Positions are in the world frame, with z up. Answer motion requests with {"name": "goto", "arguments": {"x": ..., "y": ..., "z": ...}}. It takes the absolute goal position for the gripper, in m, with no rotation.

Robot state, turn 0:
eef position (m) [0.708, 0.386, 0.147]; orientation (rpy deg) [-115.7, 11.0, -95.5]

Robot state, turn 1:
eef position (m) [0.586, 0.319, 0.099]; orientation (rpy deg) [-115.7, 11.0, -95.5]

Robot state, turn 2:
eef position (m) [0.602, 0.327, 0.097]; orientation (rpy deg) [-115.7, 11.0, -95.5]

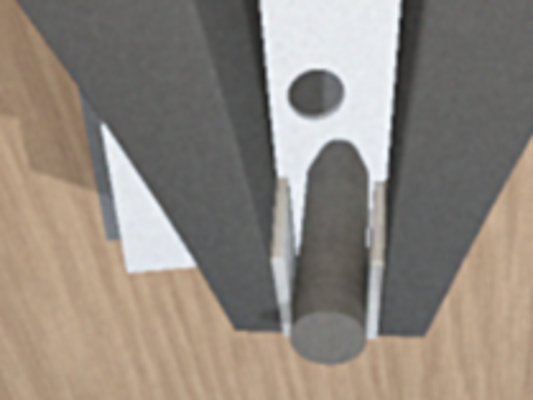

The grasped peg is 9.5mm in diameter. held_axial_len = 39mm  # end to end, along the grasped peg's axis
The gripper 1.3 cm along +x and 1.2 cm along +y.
{"name": "goto", "arguments": {"x": 0.615, "y": 0.339, "z": 0.097}}
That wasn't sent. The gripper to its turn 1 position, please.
{"name": "goto", "arguments": {"x": 0.586, "y": 0.319, "z": 0.099}}
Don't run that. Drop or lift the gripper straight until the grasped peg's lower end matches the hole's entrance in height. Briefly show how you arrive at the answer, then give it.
Now at [0.602, 0.327, 0.097]
Move by [0.000, 0.000, -0.018]
x: 0.602 + 0.000 = 0.602
y: 0.327 + 0.000 = 0.327
z: 0.097 - 0.018 = 0.079
=> {"name": "goto", "arguments": {"x": 0.602, "y": 0.327, "z": 0.079}}
